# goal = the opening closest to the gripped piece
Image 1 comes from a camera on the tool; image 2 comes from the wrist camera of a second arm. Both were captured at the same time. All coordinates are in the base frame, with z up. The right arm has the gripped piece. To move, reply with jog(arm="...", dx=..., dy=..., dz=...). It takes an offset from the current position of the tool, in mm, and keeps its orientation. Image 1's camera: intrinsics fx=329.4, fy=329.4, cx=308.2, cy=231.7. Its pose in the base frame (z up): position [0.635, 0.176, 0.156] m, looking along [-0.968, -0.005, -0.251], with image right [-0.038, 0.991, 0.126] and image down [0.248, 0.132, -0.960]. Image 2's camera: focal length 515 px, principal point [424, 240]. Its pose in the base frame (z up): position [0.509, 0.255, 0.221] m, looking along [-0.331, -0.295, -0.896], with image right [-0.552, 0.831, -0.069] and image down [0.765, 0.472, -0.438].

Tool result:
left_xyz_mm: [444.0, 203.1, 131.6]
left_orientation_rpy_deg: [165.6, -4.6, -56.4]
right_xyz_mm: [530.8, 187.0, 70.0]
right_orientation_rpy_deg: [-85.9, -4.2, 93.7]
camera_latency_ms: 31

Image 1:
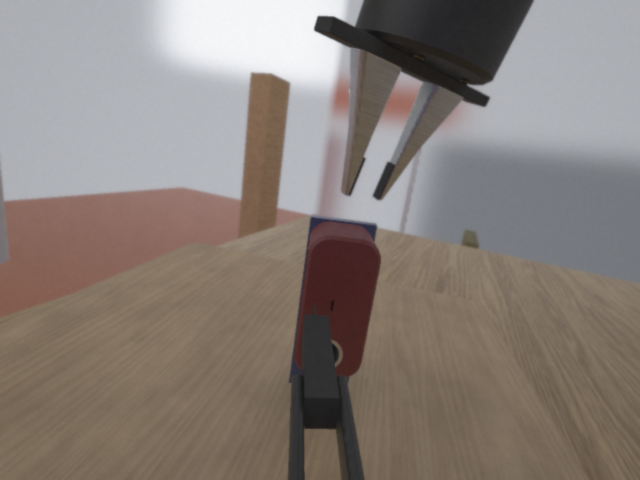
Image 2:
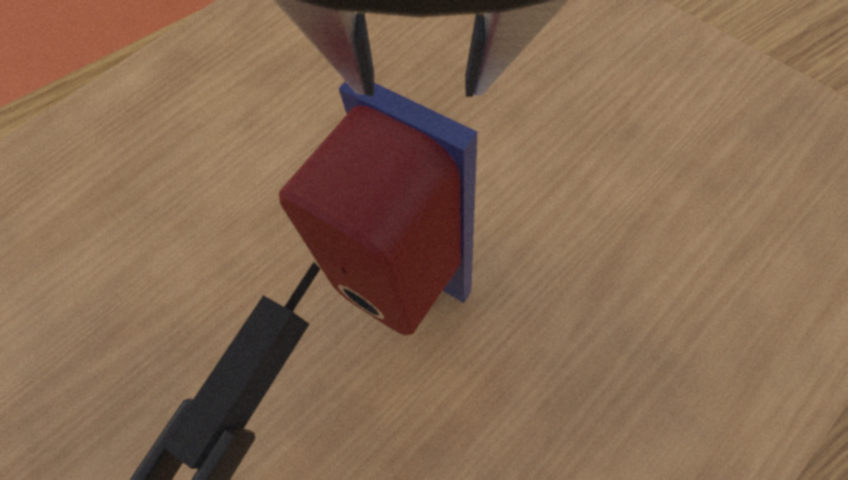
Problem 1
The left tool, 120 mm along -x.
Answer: jog(arm="left", dx=-120.0, dy=0.0, dz=0.0)
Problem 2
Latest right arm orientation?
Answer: [-85.9, -4.2, 93.7]
